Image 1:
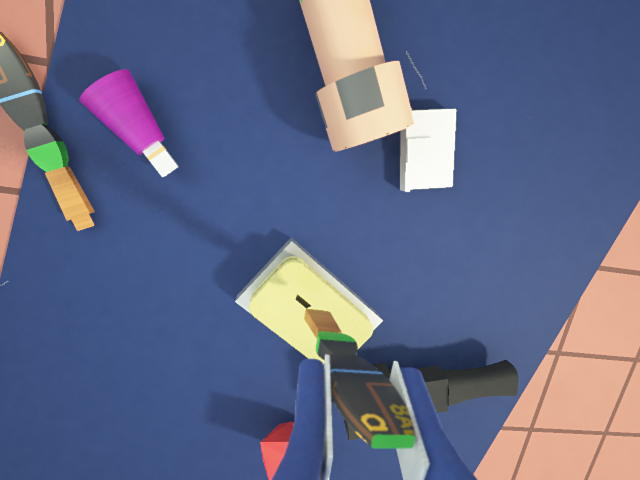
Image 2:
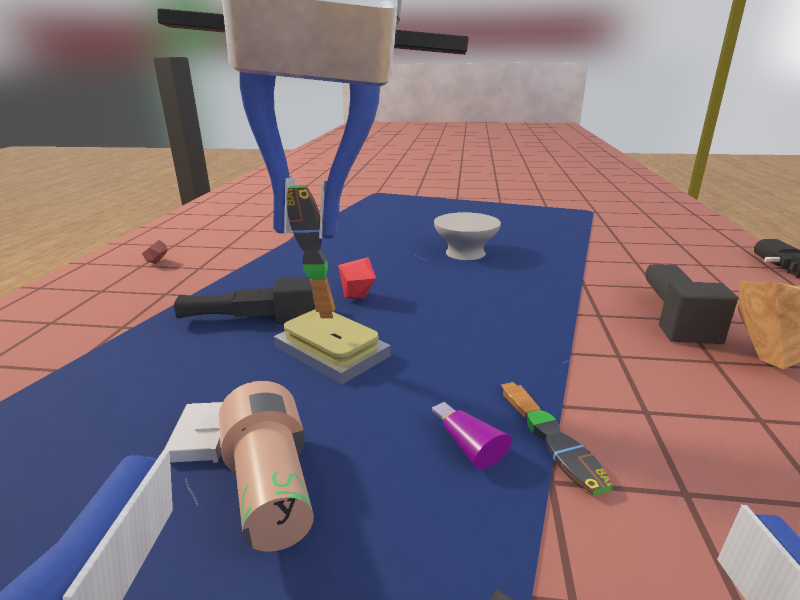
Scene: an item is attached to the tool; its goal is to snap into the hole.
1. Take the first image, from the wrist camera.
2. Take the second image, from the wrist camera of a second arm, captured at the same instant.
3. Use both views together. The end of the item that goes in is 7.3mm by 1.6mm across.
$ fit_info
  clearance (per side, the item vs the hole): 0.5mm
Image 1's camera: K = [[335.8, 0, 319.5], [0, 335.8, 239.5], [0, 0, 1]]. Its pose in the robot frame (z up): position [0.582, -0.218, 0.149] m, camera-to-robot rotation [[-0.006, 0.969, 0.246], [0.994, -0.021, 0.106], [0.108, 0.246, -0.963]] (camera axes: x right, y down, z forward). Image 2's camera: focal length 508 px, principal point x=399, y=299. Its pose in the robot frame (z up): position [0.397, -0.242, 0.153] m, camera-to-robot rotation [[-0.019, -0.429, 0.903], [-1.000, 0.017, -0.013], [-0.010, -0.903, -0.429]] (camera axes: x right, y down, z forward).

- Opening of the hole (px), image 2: x=336, y=336

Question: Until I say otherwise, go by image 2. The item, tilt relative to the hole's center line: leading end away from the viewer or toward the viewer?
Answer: Away

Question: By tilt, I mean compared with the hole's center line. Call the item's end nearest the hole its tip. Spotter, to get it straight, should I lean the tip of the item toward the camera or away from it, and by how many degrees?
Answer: Toward the camera, 7°

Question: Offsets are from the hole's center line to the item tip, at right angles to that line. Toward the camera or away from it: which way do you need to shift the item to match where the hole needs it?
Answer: Away

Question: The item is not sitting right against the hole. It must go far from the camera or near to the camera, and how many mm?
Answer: Far from the camera, by 1 mm.
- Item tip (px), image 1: x=314, y=311

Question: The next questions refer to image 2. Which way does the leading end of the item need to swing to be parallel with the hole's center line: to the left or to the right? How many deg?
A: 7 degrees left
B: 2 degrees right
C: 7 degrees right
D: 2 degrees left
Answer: A

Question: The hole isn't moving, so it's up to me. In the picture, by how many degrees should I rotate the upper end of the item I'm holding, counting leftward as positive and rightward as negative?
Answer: -7°
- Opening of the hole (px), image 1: x=302, y=302
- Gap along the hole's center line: 12 mm
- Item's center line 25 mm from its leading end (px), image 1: x=329, y=335
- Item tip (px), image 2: x=327, y=317
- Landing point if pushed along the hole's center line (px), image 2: x=329, y=337

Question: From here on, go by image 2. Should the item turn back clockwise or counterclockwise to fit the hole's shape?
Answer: clockwise
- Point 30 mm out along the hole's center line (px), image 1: x=307, y=338
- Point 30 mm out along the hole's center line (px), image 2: x=333, y=286
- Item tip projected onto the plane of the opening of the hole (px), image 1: x=312, y=298

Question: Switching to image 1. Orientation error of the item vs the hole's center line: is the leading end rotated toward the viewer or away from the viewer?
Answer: Away

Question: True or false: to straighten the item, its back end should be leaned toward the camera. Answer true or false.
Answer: false
